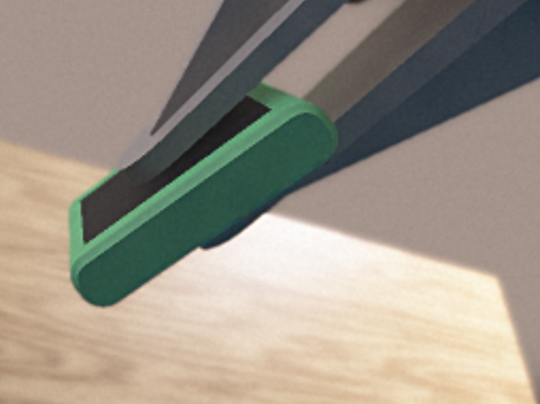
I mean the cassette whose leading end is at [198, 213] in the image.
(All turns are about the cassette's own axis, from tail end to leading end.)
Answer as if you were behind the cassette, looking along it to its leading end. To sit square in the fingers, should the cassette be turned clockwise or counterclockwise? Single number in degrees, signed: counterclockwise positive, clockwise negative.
-7
